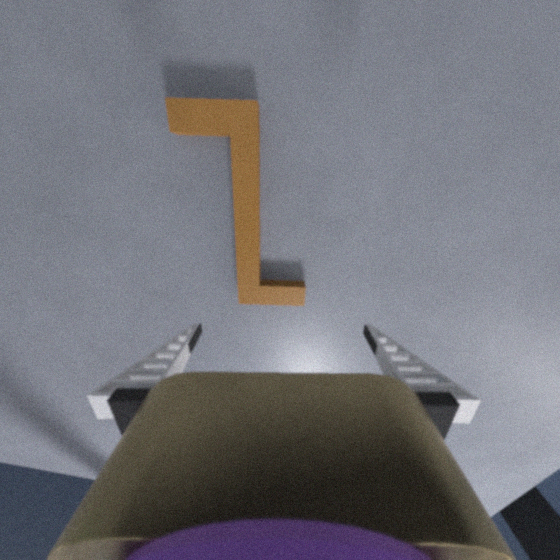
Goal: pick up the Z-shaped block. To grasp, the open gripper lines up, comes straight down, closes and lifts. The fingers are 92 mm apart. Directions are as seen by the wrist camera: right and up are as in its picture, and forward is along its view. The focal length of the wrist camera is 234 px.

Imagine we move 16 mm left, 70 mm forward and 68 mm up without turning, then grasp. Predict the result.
It's held firmly, and lifts cleanly.

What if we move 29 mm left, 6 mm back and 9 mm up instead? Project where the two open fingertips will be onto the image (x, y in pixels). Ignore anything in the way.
(145, 313) and (314, 314)

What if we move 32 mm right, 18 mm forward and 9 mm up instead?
(260, 307) and (402, 308)

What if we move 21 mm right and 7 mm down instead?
(237, 339) and (399, 341)

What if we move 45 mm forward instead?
(221, 315) and (342, 316)
